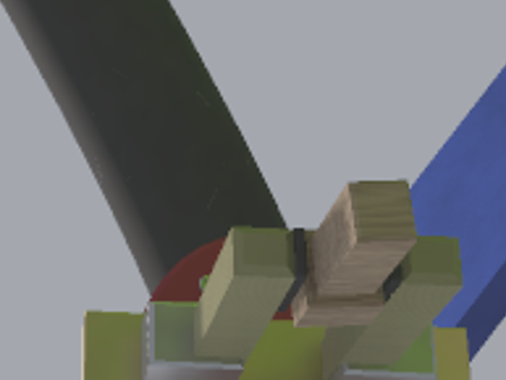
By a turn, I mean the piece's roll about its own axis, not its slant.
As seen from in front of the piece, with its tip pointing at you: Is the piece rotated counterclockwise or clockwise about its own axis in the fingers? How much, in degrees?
5° counterclockwise
